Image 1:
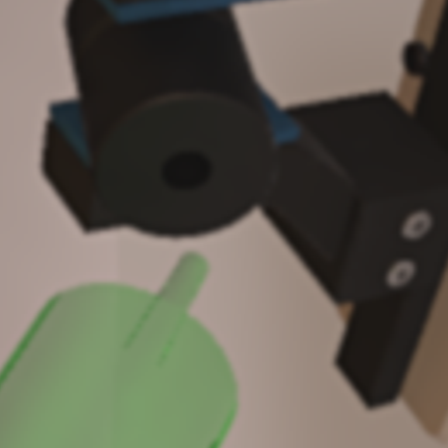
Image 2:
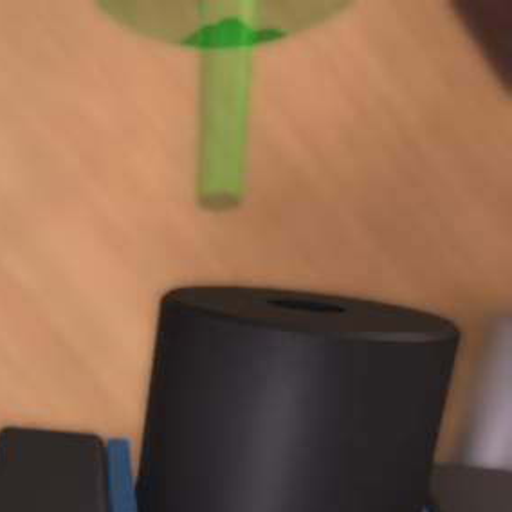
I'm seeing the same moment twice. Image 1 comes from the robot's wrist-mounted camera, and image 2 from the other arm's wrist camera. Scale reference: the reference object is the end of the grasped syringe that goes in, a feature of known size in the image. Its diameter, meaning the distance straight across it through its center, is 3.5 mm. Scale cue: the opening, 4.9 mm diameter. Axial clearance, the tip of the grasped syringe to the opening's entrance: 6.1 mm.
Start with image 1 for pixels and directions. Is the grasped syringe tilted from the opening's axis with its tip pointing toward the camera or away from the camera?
away
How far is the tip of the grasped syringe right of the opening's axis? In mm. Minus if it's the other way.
-1.2
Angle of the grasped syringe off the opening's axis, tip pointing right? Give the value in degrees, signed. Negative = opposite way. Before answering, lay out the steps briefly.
Tip at x=195, y=263
20 mm back along its center line: x=120, y=393
If it were straight, that would be at x=228, y=417
The difference has a component of 99.9 px left
At about 11.31 px/mm, that's 99.9 / 11.31 = 8.8 mm
Its rear end leans asin(8.8 / 20) = 26° that way, so its tip points right
So: 26
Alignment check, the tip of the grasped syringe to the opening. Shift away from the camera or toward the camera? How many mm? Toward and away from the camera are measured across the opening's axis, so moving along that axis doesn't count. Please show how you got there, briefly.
Image 1: tip at x=195, y=263, opening at x=186, y=170
Image 2: tip at x=218, y=202, opening at x=305, y=305
Let g be the gap along the axis, d the offset away from image 1's camera, and s the offset to the right in image 1
s ≈ -1.2 mm
In image 1 it looks 8.9 mm out along the axis: 0.64 g + 0.77 d = 8.9
In image 2 it looks 5.7 mm out along the axis: 0.99 g - 0.07 d - 0.1 s = 5.7
Solving: g = 6.1 mm, d = 6.5 mm
So: 6.5 mm toward
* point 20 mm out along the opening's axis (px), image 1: x=220, y=314
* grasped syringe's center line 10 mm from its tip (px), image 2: x=225, y=57
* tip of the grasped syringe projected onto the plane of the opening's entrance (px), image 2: x=204, y=299
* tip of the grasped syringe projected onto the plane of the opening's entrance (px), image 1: x=186, y=222
